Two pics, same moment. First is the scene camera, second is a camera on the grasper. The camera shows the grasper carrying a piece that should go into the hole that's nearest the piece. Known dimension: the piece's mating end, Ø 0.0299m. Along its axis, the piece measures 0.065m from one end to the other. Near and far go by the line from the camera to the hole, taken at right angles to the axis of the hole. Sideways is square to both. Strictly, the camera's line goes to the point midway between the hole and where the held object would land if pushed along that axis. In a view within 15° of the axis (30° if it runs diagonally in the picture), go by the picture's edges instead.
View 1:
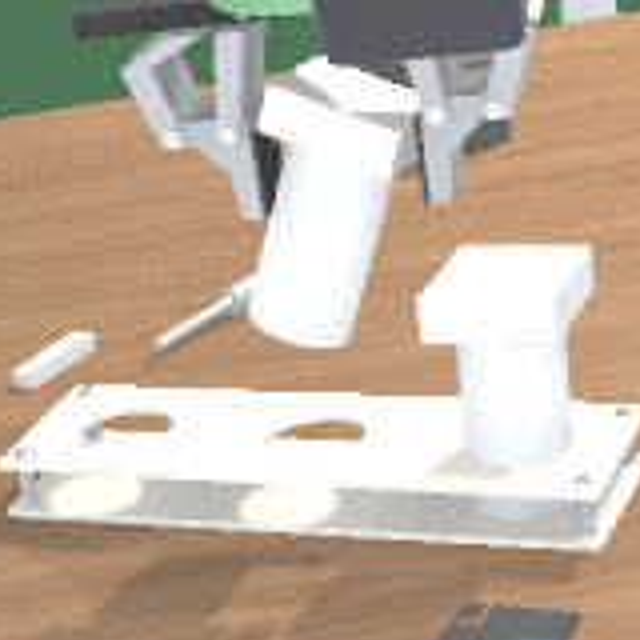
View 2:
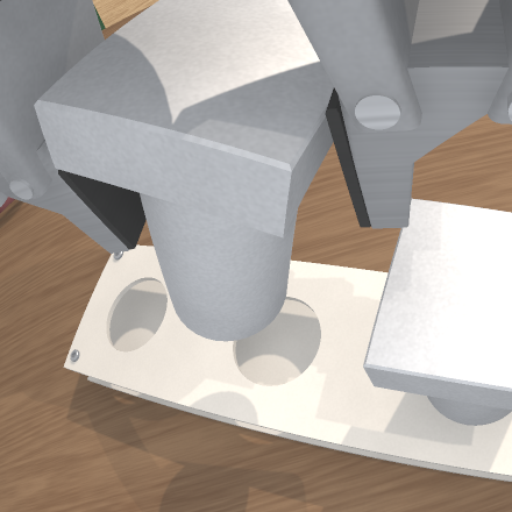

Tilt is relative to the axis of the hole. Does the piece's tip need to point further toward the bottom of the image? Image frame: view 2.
No
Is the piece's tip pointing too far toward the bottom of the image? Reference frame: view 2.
Yes
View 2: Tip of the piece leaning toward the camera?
No
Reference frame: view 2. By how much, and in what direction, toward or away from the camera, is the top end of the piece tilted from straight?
15° toward the camera
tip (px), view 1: (299,322)
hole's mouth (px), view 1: (315,435)
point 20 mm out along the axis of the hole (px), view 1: (306,370)
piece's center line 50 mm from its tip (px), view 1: (343,149)
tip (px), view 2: (228,285)
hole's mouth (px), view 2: (275,339)
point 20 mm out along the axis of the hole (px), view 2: (250,310)
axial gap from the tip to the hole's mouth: 34.2 mm
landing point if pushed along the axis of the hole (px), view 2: (275,339)
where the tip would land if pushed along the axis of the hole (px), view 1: (315,435)
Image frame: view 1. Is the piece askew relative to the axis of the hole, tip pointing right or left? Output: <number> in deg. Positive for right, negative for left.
-22
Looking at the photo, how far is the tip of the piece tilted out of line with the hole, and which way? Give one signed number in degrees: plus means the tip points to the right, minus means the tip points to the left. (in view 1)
-22°
